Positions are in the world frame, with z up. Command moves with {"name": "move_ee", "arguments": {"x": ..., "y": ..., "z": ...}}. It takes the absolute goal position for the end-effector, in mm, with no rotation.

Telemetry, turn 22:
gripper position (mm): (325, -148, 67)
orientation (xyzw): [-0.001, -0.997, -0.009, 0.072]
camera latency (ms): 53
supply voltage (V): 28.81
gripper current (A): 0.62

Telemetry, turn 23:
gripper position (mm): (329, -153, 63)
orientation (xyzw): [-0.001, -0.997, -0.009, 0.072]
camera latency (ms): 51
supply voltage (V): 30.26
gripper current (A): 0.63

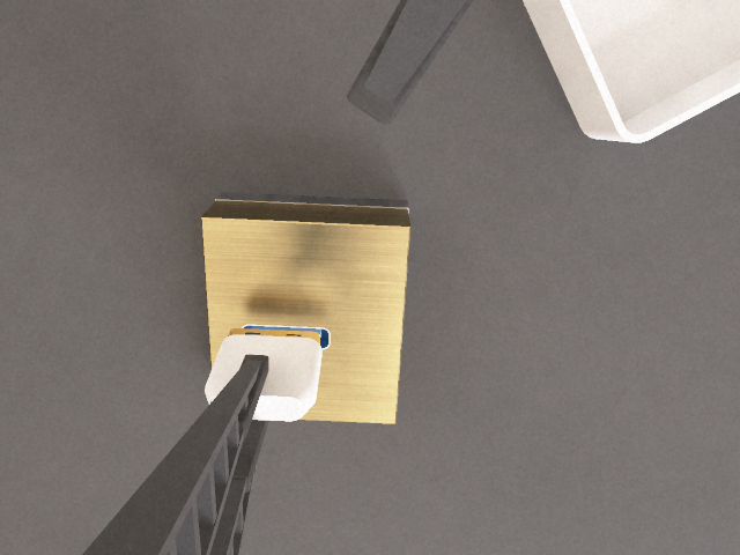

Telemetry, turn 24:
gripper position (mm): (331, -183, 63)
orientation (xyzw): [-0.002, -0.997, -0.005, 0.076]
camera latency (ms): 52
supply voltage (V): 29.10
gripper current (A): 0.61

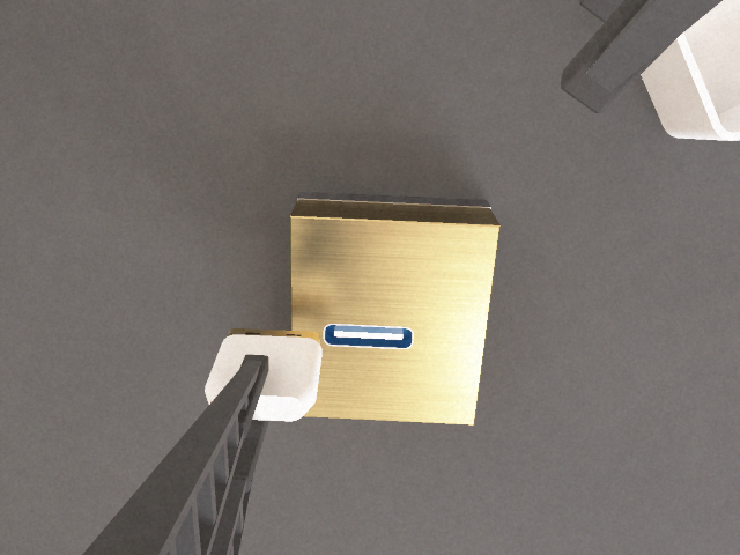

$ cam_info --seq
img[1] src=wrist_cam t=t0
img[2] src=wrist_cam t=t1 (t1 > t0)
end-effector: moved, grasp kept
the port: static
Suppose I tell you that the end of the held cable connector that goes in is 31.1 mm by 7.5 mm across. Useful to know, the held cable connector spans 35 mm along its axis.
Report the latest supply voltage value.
29.10 V
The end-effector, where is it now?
(331, -183, 63)
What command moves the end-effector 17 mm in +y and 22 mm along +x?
{"name": "move_ee", "arguments": {"x": 353, "y": -166, "z": 63}}
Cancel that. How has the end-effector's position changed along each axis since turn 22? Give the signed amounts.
(6, -35, -4)
